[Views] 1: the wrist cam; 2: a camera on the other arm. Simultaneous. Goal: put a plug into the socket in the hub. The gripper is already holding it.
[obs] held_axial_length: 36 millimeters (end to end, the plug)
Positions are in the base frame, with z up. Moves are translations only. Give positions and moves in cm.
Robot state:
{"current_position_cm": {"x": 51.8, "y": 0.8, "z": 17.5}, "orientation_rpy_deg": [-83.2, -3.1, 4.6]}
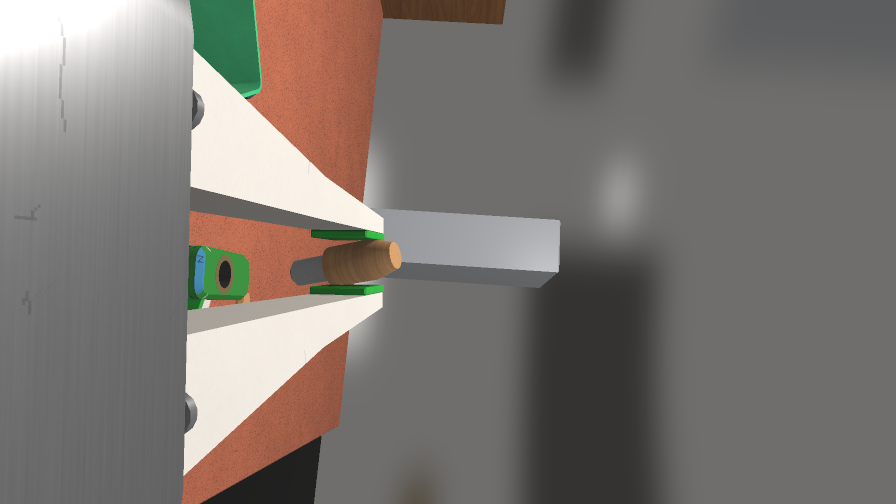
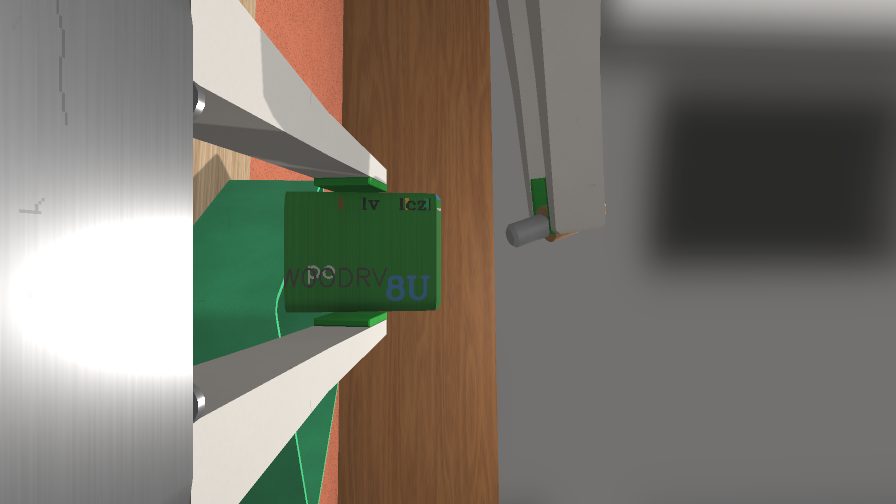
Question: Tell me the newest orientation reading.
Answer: [-83.2, -3.1, 4.6]
